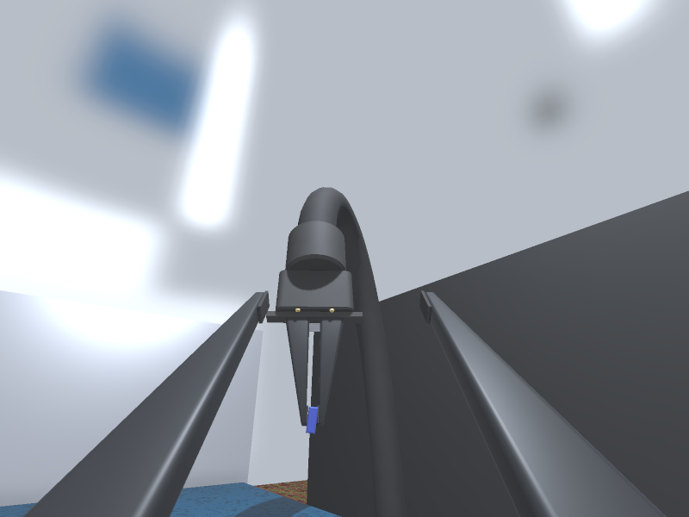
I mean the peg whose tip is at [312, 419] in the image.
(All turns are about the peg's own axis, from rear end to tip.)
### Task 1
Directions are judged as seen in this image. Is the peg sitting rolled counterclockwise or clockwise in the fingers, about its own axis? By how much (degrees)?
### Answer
6 degrees clockwise
